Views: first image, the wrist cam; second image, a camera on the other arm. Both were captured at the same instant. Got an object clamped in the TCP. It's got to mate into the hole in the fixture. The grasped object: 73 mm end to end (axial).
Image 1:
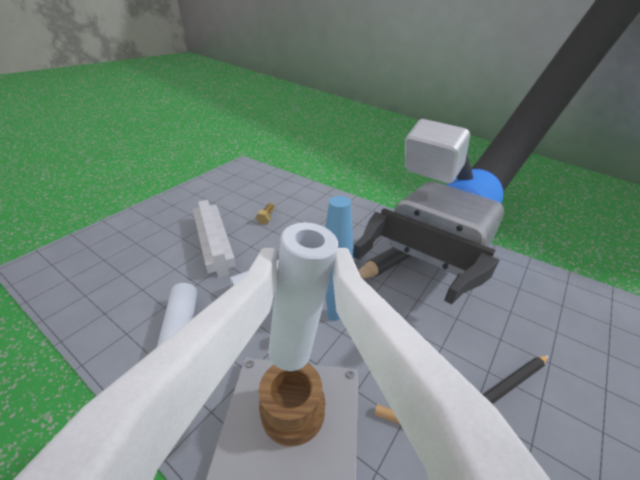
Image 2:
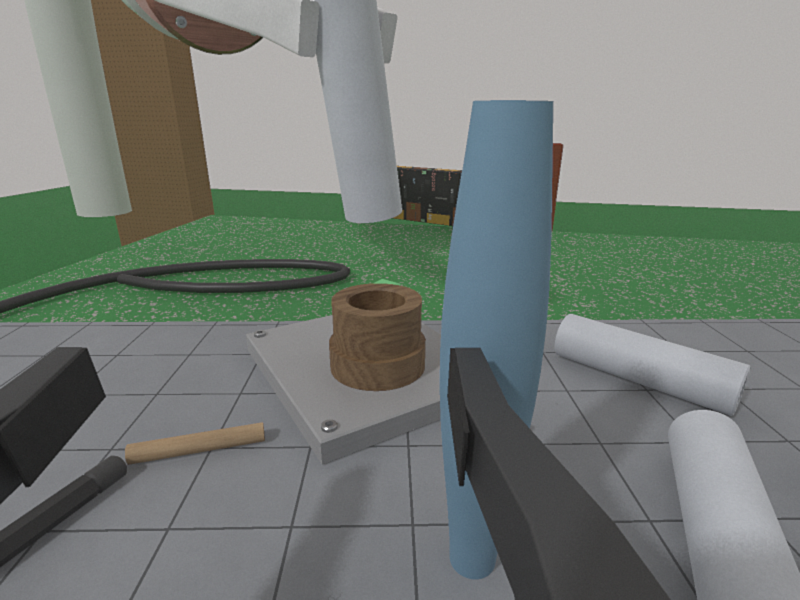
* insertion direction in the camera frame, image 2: [-0.01, 0.92, 0.38]
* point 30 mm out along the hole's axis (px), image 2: (375, 224)
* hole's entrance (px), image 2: (376, 298)
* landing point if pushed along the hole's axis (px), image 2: (375, 299)
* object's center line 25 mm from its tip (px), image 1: (295, 320)
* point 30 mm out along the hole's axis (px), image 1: (287, 357)
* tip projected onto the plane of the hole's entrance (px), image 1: (292, 386)
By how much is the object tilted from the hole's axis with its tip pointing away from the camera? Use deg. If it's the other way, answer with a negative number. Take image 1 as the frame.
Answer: 1
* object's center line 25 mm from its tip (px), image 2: (363, 143)
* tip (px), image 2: (373, 213)
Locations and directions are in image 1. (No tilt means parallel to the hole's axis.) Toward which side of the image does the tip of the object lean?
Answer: Left
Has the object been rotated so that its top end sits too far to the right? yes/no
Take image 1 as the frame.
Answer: yes
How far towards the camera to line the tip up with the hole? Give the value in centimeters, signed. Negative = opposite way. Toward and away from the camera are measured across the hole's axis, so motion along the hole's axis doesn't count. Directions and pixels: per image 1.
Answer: 0.0
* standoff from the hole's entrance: 3.4 cm
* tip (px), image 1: (289, 351)
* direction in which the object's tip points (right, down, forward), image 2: [0.12, 0.88, 0.47]
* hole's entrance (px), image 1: (290, 387)
